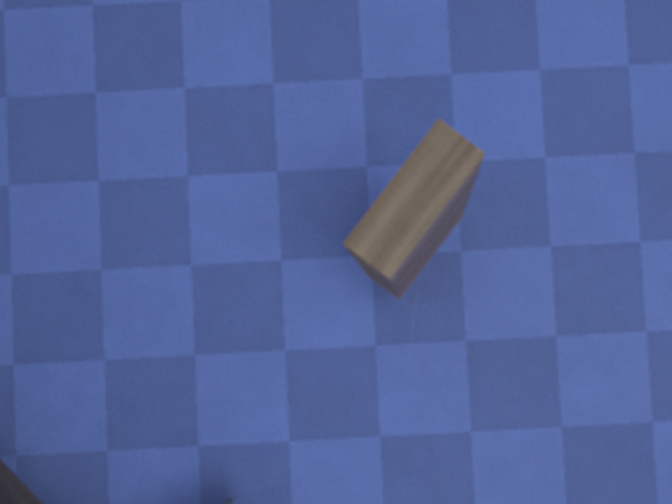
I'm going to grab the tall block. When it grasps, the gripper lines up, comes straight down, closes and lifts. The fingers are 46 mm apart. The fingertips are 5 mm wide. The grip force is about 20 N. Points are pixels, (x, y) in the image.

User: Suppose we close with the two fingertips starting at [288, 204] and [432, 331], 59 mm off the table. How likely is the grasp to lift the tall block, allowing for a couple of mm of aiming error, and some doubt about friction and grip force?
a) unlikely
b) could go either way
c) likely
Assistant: c
